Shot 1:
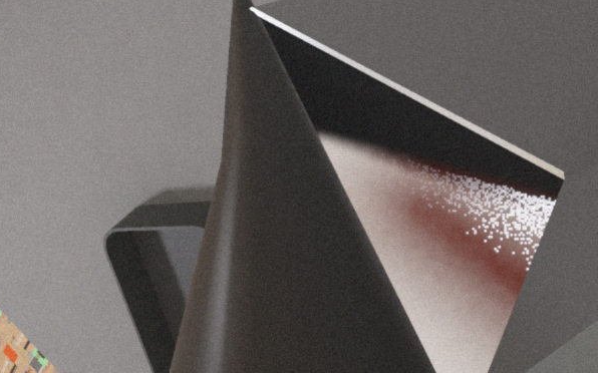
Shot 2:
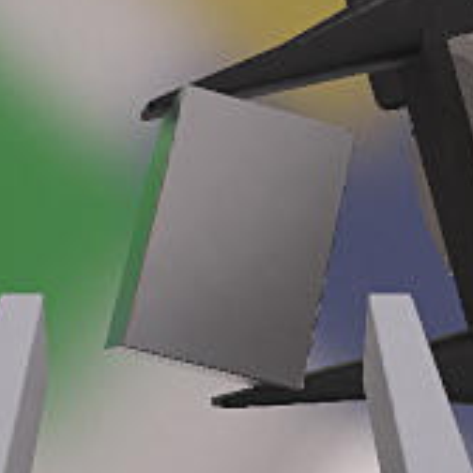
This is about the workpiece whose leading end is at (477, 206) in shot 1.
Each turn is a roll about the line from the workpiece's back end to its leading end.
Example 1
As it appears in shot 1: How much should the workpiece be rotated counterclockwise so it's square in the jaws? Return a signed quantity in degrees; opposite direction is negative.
-28
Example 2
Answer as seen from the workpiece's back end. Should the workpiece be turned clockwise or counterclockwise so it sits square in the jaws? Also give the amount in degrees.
clockwise, 28°
